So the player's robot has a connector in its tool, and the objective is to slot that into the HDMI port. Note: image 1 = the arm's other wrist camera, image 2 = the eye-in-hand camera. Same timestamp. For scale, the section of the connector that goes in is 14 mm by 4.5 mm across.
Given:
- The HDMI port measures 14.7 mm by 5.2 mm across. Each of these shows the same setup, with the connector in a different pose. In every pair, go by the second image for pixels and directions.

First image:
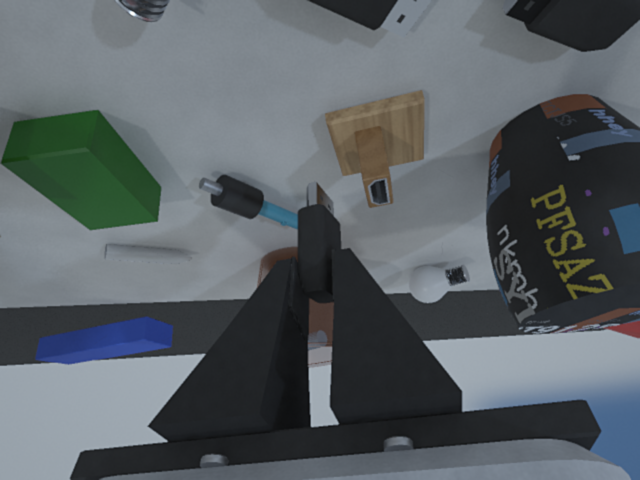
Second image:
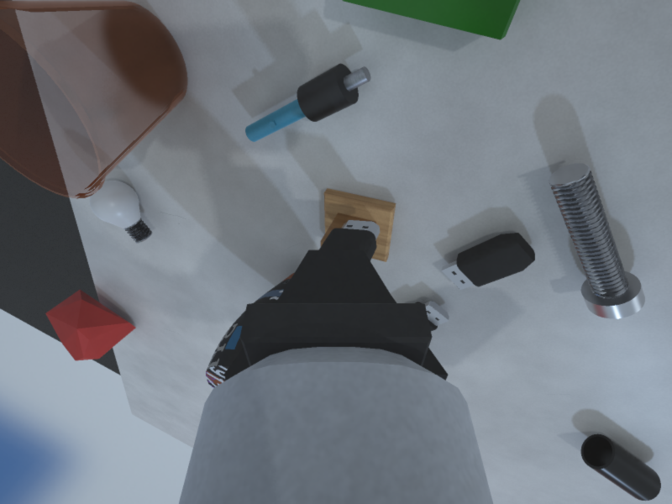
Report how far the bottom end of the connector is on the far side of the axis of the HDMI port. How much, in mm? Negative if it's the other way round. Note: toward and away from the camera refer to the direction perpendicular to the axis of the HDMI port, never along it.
-21.1
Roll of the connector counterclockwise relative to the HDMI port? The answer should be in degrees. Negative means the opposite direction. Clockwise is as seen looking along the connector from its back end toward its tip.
11.4
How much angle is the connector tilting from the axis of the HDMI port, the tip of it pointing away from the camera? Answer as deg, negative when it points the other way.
3.6
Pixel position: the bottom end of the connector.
(361, 225)
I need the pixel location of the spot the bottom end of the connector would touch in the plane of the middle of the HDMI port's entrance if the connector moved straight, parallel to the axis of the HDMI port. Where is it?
(362, 223)
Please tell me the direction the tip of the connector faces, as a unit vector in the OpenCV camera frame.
[0.36, -0.60, 0.71]

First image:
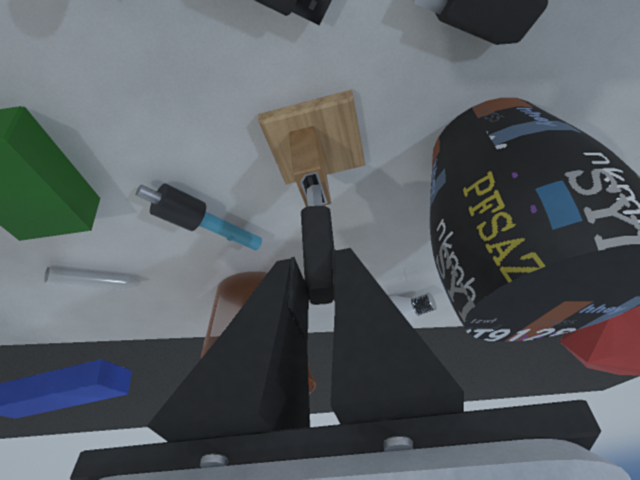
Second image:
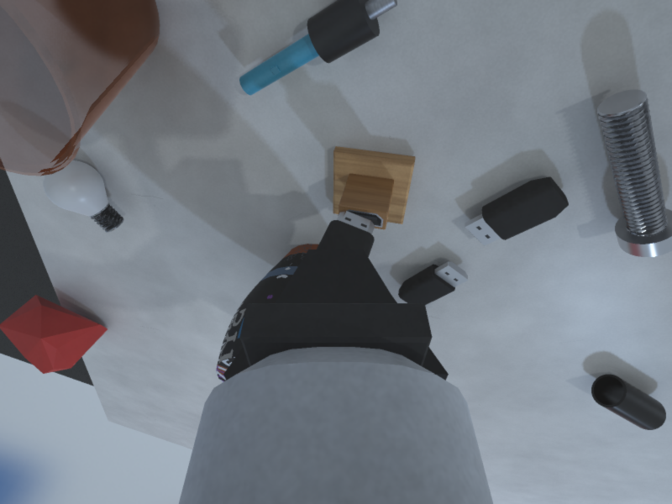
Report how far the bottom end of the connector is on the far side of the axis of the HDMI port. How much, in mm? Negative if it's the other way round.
-0.2
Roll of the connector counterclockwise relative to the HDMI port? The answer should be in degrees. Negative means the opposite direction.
-12.4
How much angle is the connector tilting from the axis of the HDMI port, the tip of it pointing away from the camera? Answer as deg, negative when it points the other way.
2.4
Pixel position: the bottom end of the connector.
(357, 219)
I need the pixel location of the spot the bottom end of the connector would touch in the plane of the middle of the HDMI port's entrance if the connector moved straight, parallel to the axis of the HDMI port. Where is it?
(358, 216)
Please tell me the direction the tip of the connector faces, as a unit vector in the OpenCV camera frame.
[0.30, -0.66, 0.69]

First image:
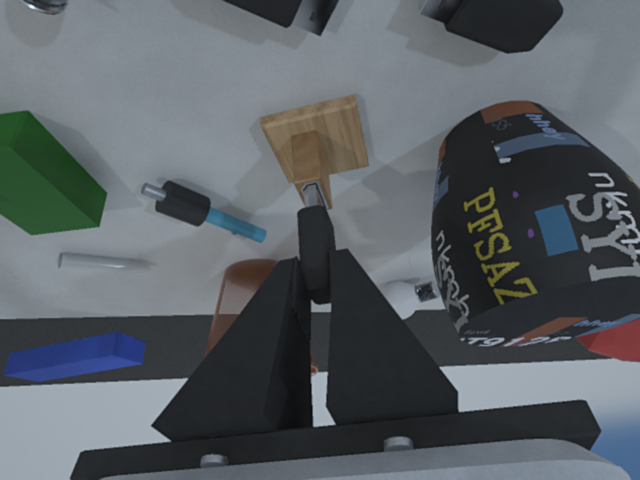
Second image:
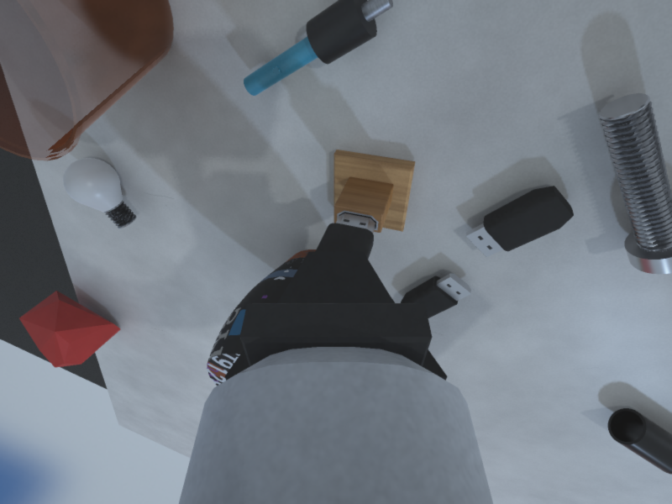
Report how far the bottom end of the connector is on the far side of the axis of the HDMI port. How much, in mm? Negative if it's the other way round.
0.0
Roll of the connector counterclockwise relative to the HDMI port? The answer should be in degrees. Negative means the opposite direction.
0.0
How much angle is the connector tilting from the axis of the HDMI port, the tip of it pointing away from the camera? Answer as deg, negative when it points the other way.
0.0
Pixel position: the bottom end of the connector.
(357, 220)
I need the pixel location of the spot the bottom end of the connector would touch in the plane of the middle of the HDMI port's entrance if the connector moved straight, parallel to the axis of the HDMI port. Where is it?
(357, 219)
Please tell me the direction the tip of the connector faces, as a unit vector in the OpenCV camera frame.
[0.30, -0.66, 0.69]

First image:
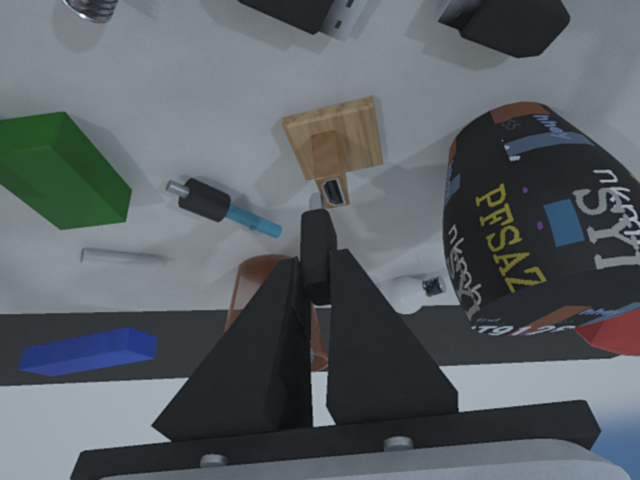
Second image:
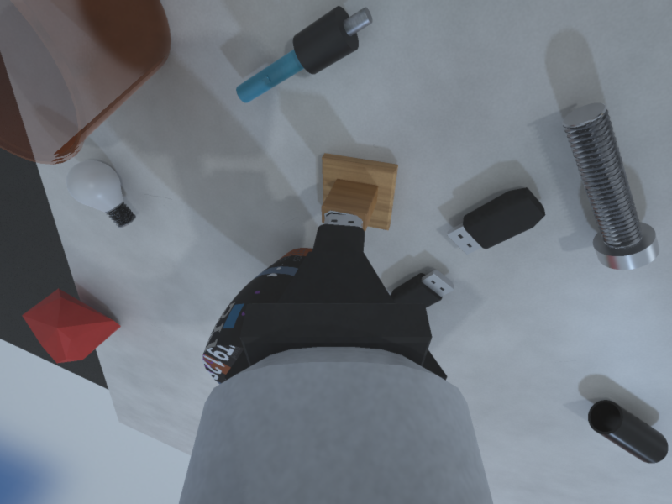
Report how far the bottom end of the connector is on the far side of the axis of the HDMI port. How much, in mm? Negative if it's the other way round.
-5.5
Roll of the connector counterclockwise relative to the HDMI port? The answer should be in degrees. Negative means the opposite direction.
0.0
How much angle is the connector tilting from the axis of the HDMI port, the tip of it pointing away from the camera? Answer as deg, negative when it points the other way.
4.2
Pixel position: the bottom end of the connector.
(343, 219)
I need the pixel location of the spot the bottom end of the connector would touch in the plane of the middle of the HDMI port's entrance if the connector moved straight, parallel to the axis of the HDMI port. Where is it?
(348, 209)
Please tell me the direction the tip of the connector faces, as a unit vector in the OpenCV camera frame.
[0.12, -0.68, 0.72]

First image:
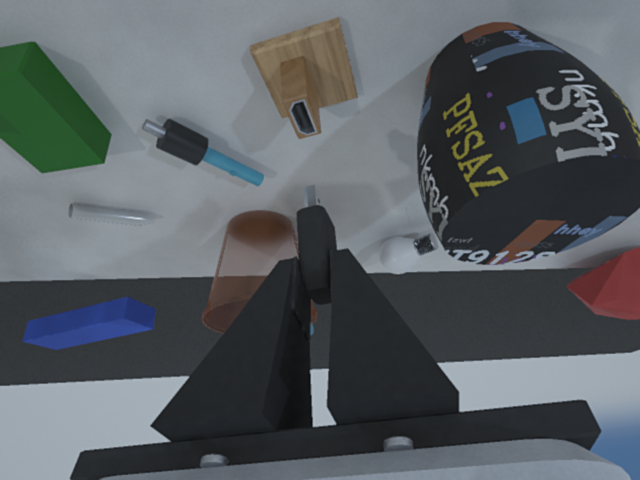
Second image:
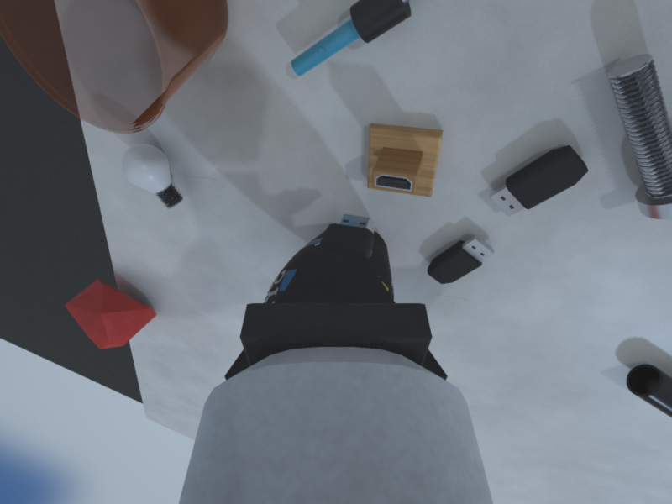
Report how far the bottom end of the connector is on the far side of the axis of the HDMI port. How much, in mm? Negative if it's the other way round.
2.1
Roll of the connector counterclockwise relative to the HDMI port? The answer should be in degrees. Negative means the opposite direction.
1.1
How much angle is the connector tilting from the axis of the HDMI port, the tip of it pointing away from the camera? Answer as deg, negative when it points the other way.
0.0
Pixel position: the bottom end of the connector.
(357, 220)
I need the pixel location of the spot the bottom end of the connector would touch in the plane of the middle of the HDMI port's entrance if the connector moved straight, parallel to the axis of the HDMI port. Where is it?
(374, 179)
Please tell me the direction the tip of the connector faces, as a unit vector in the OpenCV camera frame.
[0.30, -0.66, 0.69]
